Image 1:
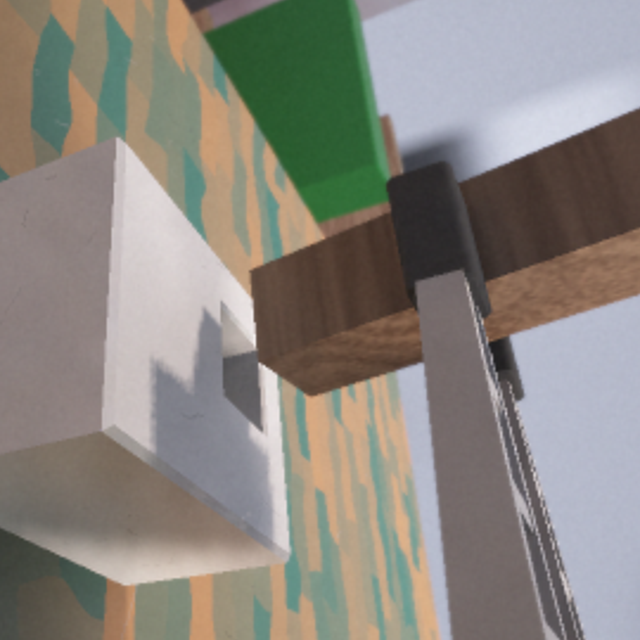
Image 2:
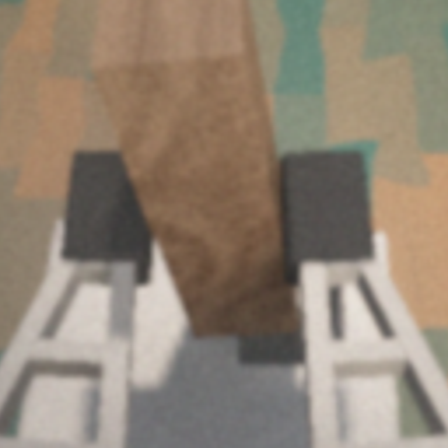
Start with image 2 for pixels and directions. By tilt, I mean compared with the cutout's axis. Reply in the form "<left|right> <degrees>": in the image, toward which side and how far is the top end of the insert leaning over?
left 9

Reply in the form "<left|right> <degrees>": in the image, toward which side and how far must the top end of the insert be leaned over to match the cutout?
right 9

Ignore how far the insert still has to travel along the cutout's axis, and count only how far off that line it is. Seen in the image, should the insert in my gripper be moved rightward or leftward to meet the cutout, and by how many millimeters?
Rightward, 6.9 mm

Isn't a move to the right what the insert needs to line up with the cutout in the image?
Yes
